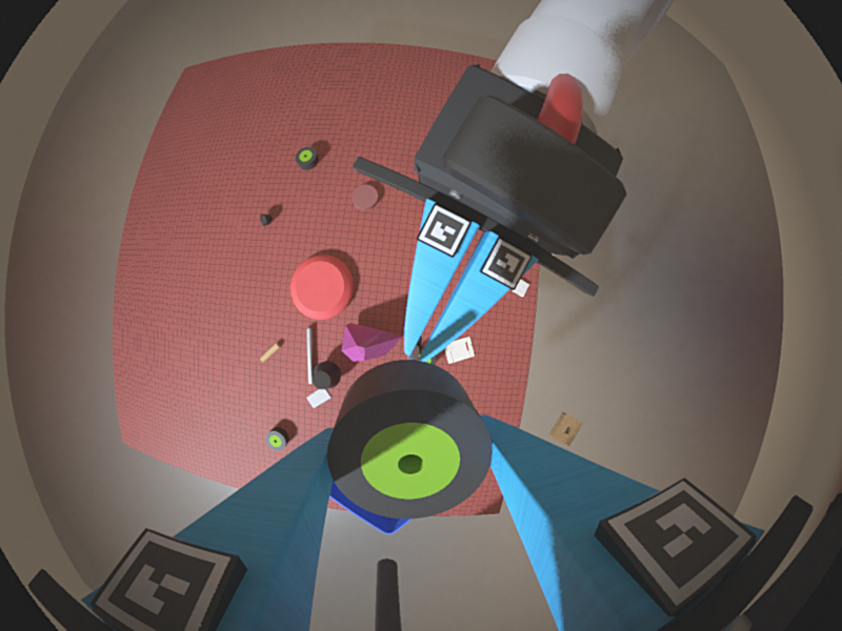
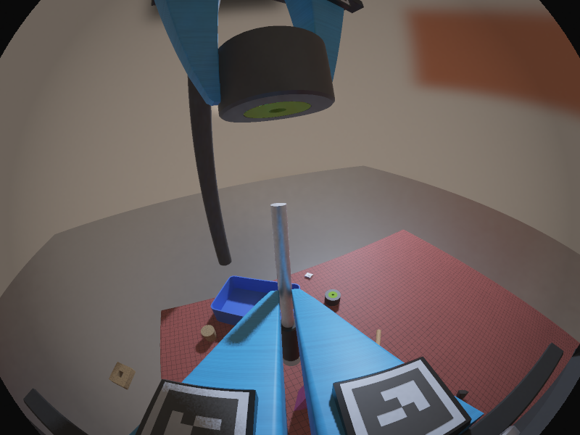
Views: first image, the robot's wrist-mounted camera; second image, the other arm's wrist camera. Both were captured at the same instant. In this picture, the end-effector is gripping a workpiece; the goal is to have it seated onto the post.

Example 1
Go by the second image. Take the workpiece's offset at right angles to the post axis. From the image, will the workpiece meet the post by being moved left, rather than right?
Yes
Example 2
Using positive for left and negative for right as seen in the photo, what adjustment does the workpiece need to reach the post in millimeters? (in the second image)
+2 mm
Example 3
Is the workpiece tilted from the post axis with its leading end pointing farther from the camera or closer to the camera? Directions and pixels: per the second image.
Farther
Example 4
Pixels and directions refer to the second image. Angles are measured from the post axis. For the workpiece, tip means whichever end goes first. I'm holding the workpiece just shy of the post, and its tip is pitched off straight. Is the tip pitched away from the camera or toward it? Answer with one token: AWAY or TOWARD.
AWAY
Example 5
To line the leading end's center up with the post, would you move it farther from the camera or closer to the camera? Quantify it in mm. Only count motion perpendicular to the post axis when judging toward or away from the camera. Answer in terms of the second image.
Farther, 2 mm
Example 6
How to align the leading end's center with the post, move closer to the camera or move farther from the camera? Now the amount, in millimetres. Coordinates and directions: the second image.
Farther, 2 mm
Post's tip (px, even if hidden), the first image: (411, 386)
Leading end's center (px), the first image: (406, 420)
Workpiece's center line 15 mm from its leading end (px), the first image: (409, 451)
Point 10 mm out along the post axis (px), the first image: (410, 398)
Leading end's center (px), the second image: (277, 110)
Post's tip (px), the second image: (278, 204)
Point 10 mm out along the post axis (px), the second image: (276, 173)
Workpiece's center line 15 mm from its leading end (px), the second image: (271, 68)
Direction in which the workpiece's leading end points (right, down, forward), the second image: [0.13, 0.94, 0.30]
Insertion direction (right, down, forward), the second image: [0.06, 0.96, 0.26]
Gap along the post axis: 30 mm
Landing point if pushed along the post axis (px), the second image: (283, 205)
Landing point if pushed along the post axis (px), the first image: (409, 380)
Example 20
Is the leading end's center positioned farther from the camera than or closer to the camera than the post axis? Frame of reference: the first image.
Closer
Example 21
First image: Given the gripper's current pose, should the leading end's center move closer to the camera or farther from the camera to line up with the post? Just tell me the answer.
Farther
